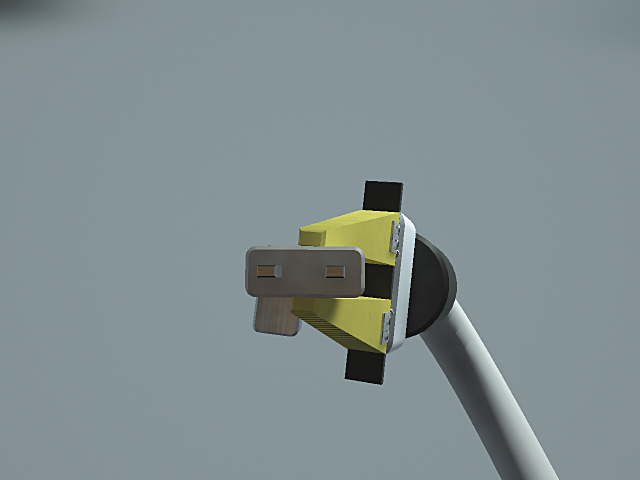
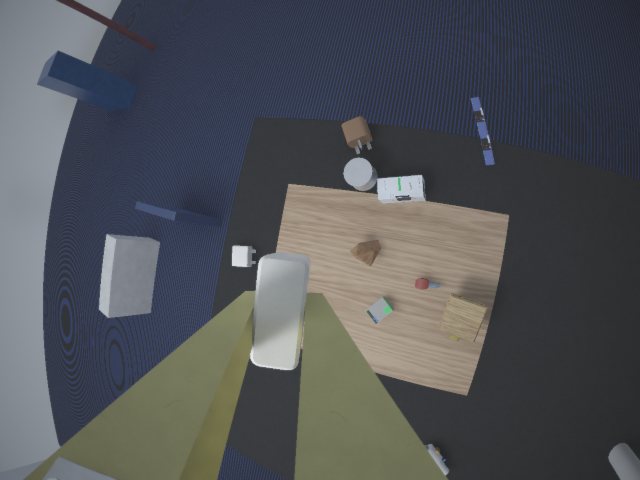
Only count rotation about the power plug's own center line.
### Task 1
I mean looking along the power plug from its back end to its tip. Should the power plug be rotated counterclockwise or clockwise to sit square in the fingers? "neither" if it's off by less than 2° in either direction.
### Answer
Counterclockwise

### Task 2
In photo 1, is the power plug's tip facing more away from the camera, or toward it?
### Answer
Toward

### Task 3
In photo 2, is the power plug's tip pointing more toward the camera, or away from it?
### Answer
Away

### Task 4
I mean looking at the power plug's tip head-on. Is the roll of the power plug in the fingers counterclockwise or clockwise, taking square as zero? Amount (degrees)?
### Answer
Counterclockwise, 6°
